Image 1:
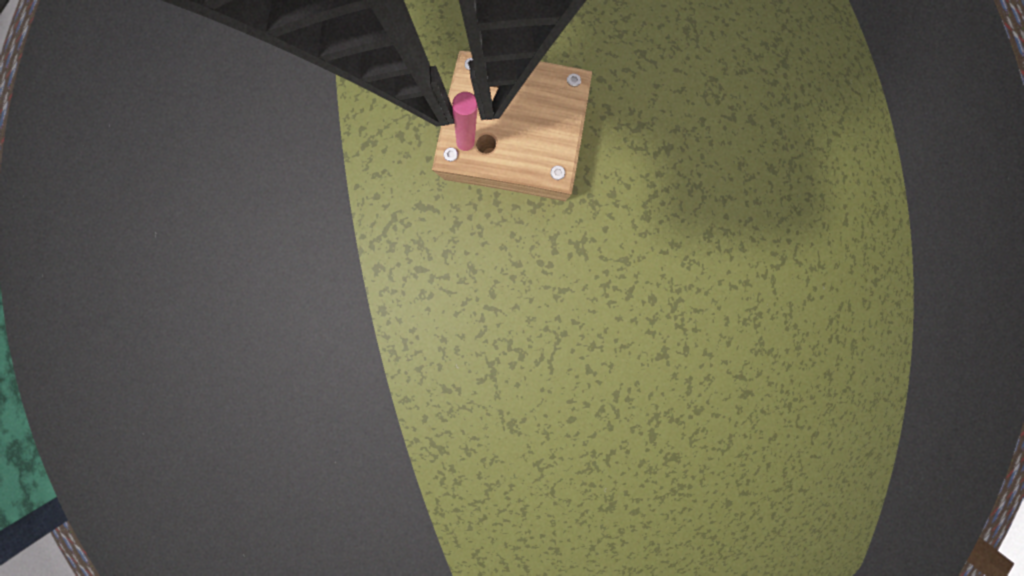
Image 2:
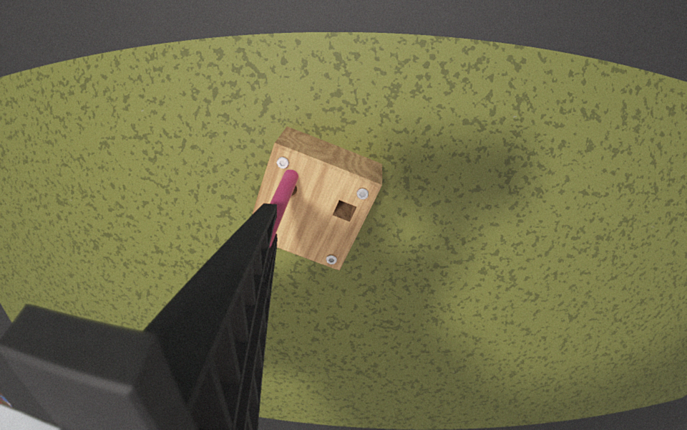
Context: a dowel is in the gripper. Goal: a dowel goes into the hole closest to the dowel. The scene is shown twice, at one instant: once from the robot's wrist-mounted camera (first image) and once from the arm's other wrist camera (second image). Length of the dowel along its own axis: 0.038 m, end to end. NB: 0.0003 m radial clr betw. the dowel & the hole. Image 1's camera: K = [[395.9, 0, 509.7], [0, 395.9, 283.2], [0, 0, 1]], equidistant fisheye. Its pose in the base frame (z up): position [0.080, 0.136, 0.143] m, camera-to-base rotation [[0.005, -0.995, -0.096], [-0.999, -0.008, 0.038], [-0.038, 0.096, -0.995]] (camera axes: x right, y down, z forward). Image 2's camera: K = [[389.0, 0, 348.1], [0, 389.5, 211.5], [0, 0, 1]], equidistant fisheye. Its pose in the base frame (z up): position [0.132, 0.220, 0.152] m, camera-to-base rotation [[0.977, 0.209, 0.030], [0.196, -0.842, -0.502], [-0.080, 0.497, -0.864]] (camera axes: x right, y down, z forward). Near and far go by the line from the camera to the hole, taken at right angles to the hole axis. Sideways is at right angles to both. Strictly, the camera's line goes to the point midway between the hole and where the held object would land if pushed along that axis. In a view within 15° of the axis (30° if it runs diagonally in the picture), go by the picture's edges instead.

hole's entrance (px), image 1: (486, 143)
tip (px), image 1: (465, 142)
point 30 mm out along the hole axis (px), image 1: (473, 112)
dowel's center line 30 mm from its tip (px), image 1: (465, 113)
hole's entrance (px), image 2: (288, 189)
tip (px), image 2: (291, 175)
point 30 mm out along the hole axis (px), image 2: (268, 231)
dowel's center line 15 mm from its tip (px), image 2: (281, 198)
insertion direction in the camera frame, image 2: [0.08, -0.50, 0.86]
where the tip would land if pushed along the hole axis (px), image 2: (291, 174)
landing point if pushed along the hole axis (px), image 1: (465, 142)

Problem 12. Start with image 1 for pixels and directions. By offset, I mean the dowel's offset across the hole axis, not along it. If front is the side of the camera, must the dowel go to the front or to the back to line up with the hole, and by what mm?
To the front, 3 mm.

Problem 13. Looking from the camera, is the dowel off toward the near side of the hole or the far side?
Far side

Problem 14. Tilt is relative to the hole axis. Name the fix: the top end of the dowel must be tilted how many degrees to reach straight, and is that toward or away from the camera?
4.5 degrees away from the camera

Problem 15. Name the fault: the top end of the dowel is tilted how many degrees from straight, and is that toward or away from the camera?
4.5 degrees toward the camera

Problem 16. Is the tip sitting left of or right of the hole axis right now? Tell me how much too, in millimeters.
left, 6 mm

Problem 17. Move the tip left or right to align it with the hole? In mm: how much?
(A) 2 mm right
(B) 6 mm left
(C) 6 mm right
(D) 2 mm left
C

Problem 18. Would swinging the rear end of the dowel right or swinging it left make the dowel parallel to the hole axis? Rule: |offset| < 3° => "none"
left
